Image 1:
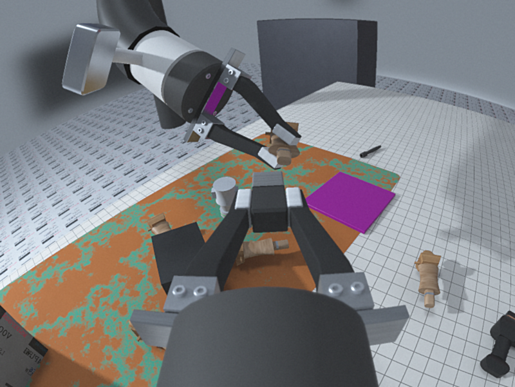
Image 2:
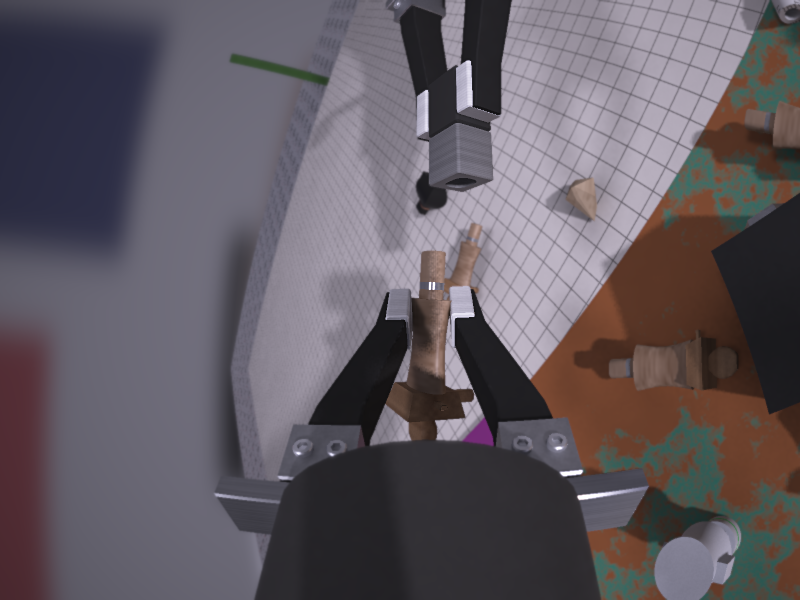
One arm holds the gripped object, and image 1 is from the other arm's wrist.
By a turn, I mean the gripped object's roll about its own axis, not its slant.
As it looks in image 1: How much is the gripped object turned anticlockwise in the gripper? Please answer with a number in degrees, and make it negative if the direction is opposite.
26
